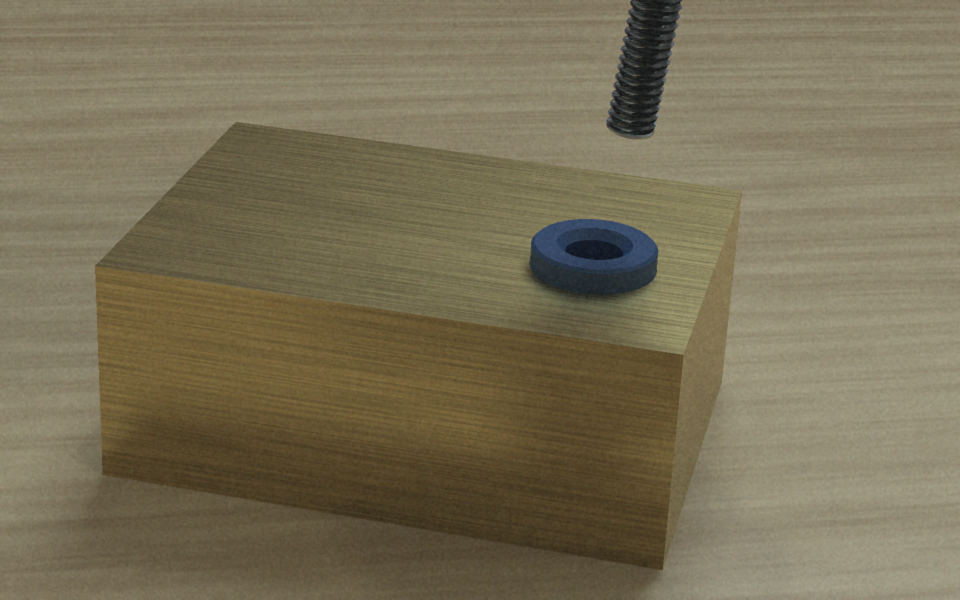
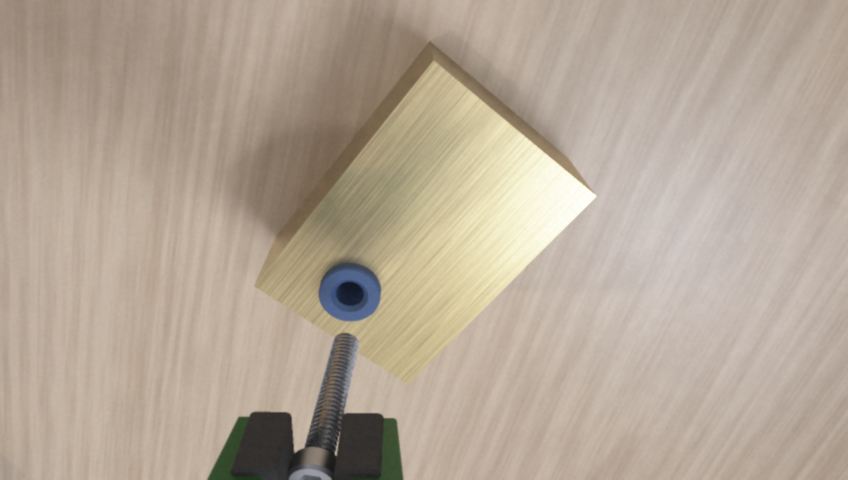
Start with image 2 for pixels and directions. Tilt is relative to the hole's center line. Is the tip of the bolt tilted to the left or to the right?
The tip is tilted to the right.

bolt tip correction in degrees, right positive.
-3

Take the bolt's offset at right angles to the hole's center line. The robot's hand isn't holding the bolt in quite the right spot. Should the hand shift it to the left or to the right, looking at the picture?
It should shift it to the left.

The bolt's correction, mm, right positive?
-1.0 mm

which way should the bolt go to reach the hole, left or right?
left

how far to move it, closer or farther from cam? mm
closer, 3.6 mm

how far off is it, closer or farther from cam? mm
farther, 3.6 mm

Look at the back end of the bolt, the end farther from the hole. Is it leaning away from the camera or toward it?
Away

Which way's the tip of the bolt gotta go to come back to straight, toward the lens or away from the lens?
Away
